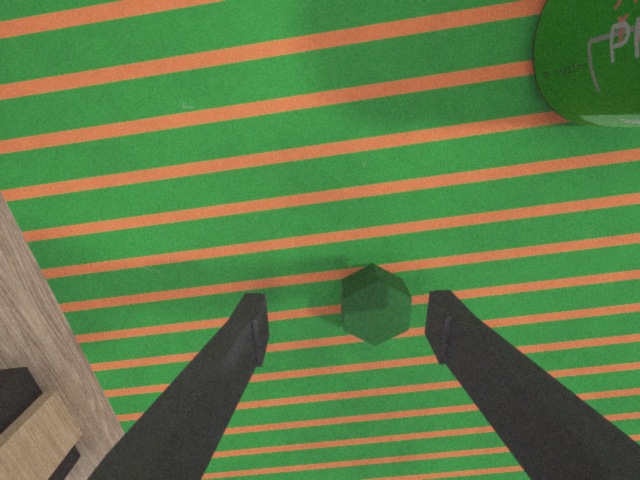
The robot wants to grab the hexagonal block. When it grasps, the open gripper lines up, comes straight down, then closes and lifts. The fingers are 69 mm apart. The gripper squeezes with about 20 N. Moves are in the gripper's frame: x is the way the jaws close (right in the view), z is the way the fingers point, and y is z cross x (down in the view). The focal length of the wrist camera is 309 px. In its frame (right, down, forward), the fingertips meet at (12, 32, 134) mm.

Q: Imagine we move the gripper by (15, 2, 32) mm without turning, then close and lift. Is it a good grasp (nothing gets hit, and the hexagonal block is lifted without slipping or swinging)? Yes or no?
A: Yes
